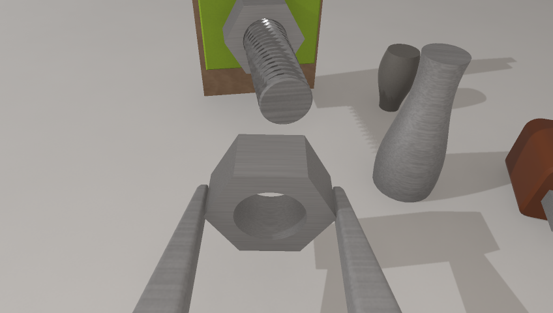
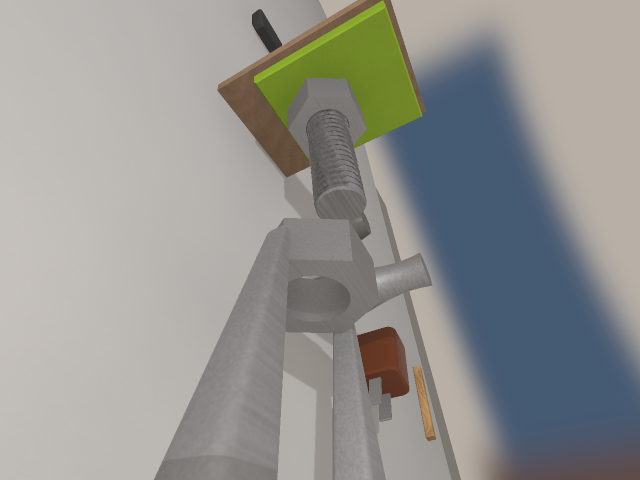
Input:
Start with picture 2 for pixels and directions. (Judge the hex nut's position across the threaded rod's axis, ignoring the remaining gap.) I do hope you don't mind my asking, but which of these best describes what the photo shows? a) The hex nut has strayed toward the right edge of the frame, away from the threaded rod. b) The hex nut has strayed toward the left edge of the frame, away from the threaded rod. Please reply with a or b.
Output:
b
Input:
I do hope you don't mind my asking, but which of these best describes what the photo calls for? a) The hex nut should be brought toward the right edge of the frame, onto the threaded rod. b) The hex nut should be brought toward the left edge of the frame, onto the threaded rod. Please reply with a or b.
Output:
a
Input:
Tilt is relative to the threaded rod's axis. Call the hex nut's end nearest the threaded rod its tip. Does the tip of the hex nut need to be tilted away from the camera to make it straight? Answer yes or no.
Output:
no
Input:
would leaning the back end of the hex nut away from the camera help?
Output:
yes
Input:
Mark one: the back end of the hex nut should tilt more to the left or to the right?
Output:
right
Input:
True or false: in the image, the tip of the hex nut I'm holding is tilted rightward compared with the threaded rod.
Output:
True
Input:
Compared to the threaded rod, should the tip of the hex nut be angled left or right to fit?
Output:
Left.
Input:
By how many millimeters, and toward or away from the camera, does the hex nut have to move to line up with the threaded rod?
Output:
5.9 mm away from the camera.
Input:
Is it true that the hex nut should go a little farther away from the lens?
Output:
Yes
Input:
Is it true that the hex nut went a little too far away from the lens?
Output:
No
